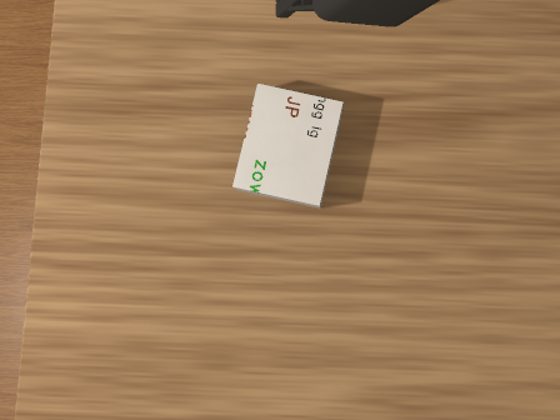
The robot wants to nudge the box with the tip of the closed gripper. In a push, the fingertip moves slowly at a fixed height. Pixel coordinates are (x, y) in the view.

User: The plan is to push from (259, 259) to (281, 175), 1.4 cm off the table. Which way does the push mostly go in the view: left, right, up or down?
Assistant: up

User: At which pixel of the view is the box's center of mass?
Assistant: (289, 146)

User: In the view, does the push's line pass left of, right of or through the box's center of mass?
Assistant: Through it

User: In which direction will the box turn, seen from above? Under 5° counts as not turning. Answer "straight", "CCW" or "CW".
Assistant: straight
